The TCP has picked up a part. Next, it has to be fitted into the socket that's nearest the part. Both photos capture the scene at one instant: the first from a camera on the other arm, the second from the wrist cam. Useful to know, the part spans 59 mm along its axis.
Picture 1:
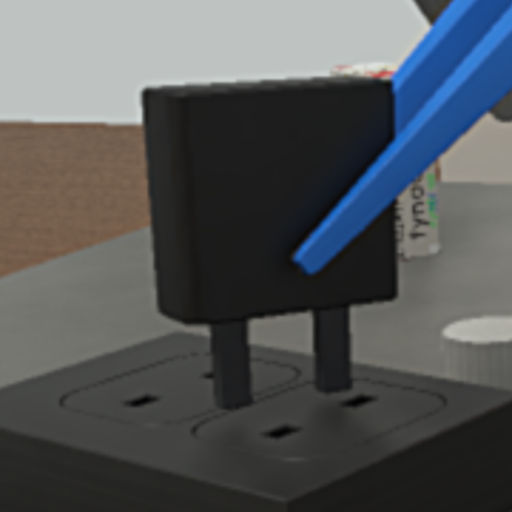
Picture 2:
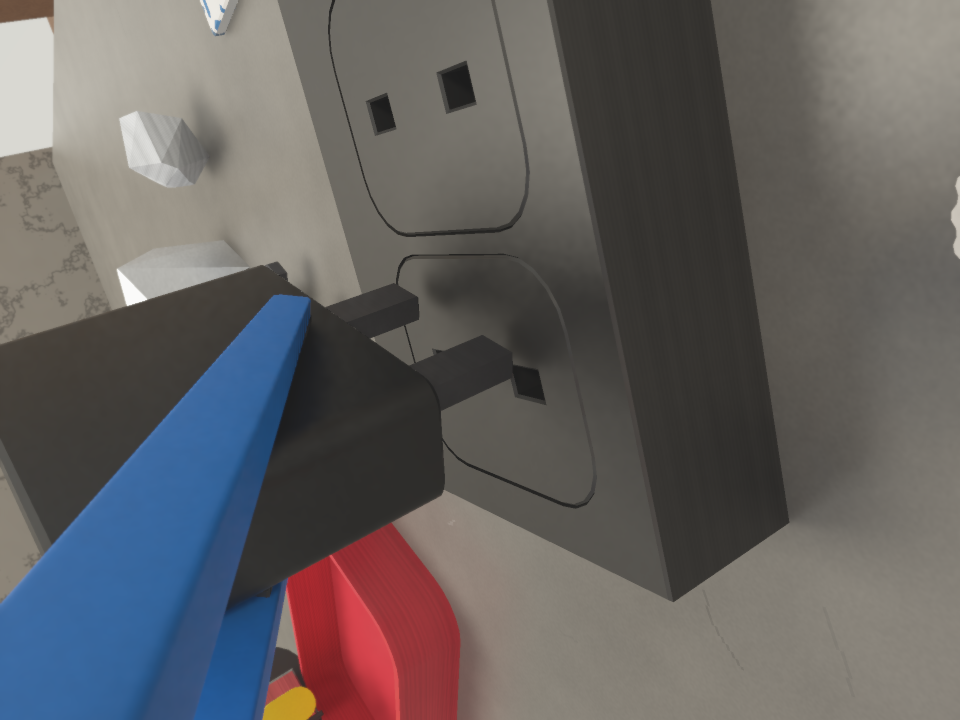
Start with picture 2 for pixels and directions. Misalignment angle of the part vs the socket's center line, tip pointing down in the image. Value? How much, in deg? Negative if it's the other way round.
-1

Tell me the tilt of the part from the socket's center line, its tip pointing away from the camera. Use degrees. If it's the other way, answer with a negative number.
4

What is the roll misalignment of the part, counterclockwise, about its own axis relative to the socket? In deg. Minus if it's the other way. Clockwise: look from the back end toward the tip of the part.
-19

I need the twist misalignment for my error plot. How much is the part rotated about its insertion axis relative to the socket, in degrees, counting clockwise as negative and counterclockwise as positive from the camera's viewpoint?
-19°
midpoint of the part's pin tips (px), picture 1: (284, 398)
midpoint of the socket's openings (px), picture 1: (320, 415)
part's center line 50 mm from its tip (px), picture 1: (271, 132)
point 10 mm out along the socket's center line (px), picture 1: (316, 365)
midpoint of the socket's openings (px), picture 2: (483, 374)
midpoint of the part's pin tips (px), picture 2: (451, 325)
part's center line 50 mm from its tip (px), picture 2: (99, 466)
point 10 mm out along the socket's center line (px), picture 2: (426, 398)
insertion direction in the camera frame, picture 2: [0.82, -0.34, 0.47]
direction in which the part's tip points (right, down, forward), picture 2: [0.78, -0.34, 0.52]
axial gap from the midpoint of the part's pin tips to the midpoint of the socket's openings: 2.5 mm
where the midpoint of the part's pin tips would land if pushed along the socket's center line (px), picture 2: (466, 320)
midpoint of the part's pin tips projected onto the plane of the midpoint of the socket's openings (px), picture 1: (285, 410)
